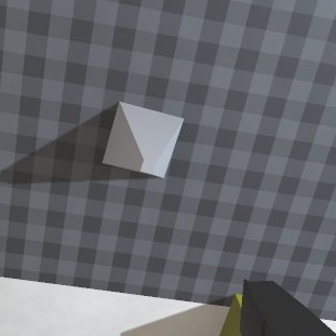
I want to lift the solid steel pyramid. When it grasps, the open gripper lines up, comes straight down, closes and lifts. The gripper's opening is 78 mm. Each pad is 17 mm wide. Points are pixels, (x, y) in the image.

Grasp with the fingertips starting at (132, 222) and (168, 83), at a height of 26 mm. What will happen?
It's held firmly, and lifts cleanly.
